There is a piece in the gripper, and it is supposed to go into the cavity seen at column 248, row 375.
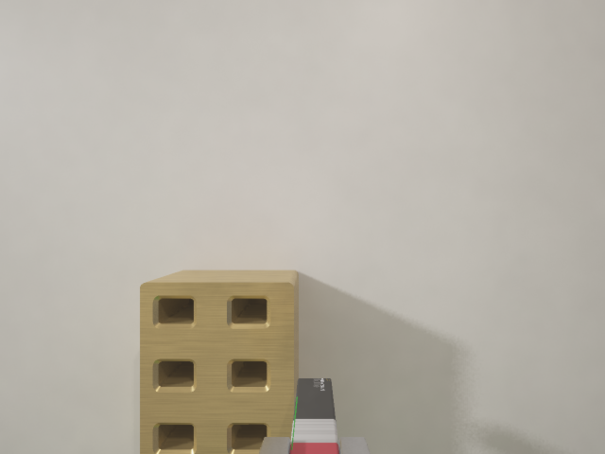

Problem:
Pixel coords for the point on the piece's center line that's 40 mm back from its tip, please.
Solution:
(314, 439)

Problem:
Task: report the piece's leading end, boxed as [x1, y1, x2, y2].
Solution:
[297, 378, 331, 401]

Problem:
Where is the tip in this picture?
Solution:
(314, 389)

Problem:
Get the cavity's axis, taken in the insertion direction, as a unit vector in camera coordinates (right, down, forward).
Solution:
[0.00, 0.00, 1.00]

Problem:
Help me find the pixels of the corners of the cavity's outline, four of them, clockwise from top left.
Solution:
(230, 362), (266, 362), (266, 388), (230, 388)

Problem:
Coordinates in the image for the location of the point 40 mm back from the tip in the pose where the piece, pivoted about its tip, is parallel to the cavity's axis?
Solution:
(314, 439)

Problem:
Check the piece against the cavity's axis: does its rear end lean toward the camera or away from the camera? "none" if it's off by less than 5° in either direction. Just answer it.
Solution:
none

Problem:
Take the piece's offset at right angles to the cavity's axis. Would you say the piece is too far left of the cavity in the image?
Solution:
No

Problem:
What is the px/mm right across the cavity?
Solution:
2.1

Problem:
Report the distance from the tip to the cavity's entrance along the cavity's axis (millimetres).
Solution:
1.2 mm

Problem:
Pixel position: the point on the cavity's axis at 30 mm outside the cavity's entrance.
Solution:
(234, 406)

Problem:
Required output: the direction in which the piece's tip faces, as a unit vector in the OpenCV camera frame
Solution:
[0.00, 0.00, 1.00]

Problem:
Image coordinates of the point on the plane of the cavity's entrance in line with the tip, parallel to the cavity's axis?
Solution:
(314, 388)
